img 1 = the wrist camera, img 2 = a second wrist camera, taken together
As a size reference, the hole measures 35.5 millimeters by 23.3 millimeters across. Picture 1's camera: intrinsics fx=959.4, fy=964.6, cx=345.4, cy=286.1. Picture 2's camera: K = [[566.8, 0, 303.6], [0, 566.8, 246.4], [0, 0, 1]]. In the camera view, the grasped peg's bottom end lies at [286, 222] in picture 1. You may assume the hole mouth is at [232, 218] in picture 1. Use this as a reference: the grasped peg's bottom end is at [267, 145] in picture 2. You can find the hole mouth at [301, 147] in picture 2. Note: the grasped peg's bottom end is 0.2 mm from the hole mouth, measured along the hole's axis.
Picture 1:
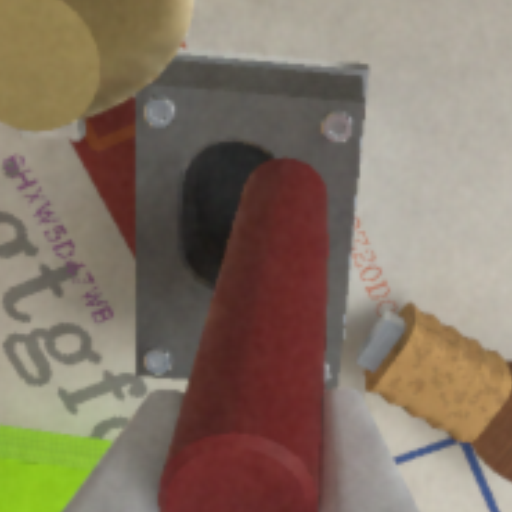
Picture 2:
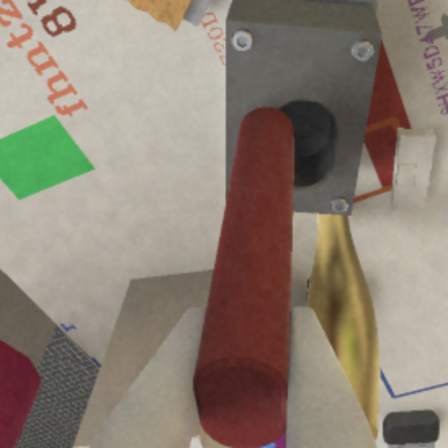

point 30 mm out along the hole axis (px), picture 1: [216, 270]
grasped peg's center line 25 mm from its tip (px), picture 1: [280, 265]
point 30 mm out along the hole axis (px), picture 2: [301, 193]
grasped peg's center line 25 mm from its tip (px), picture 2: [264, 183]
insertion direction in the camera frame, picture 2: [0.00, -0.63, 0.78]
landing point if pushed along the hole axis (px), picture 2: [267, 145]
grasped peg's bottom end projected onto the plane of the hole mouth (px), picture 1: [286, 222]

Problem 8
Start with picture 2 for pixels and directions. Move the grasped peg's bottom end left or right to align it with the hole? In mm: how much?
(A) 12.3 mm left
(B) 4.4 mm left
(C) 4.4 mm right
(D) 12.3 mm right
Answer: D

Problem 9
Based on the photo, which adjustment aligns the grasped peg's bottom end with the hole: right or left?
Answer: right

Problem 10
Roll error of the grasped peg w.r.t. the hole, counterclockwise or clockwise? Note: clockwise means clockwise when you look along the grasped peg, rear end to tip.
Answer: counterclockwise

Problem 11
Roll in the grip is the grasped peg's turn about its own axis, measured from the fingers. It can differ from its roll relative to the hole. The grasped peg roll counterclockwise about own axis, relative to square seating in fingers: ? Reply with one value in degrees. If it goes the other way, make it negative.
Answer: 0

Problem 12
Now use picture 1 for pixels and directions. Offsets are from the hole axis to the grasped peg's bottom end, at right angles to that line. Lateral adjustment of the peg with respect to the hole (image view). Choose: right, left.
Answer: Left

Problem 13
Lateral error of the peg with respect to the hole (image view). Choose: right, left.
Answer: Right
